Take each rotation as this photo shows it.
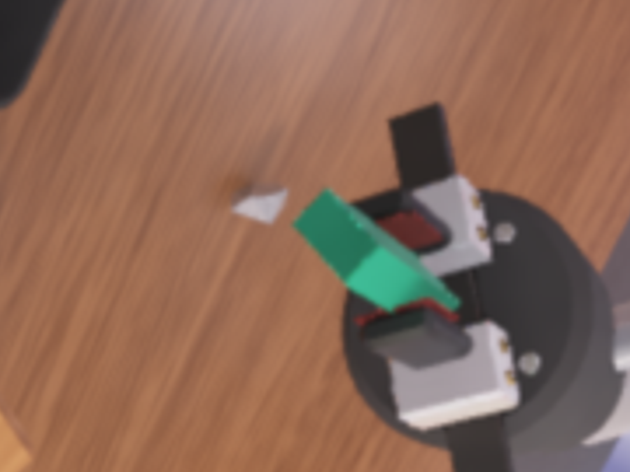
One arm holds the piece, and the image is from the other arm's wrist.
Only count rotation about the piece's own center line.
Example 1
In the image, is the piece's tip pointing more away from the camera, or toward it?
Toward
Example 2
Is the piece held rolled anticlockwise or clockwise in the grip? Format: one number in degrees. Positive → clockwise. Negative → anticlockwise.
-31
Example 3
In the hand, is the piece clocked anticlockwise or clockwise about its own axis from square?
Anticlockwise
